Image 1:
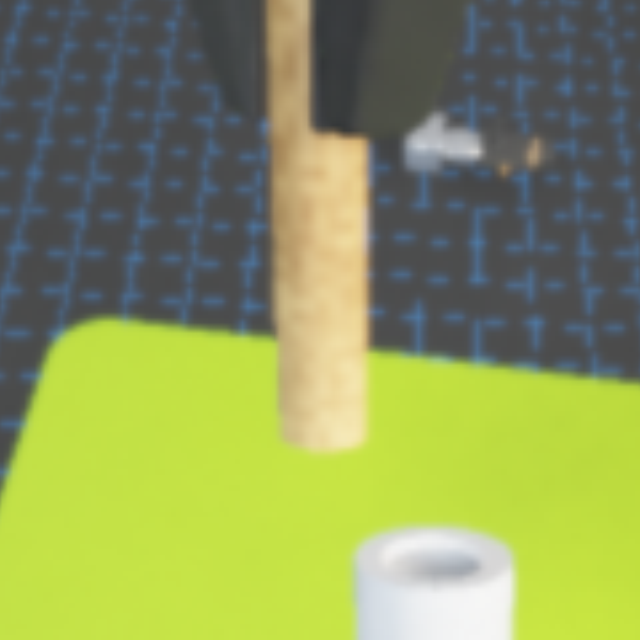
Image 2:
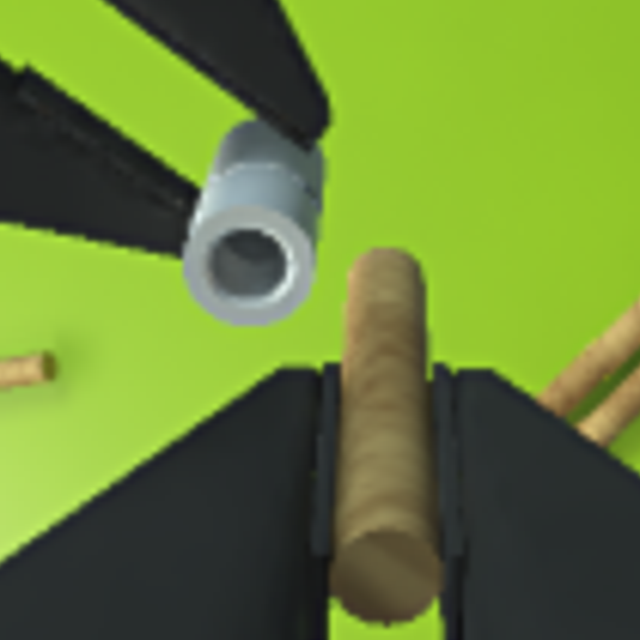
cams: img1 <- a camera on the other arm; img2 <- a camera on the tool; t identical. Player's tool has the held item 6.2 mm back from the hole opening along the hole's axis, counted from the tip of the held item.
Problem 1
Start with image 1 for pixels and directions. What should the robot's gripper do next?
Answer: Move the held item 8.3 mm to the right and 8.6 mm toward the viewer. Then push it straight in.

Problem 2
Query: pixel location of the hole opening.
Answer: x=434, y=557

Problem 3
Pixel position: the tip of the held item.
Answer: x=323, y=435

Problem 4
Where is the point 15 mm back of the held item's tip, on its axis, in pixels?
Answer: x=319, y=234

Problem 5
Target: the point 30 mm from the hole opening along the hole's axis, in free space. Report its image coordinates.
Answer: x=444, y=125

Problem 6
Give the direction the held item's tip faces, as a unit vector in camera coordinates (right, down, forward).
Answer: [-0.05, 0.89, 0.45]

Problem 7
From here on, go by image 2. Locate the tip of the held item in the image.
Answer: x=386, y=282

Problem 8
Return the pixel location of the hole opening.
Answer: x=249, y=266

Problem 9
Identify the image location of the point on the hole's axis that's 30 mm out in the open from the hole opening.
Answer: x=215, y=422

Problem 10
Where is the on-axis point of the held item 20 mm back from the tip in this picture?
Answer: x=386, y=385

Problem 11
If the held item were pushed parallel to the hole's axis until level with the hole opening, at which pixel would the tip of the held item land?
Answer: x=386, y=255

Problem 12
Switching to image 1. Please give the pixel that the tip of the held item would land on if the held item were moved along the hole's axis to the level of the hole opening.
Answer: x=324, y=512
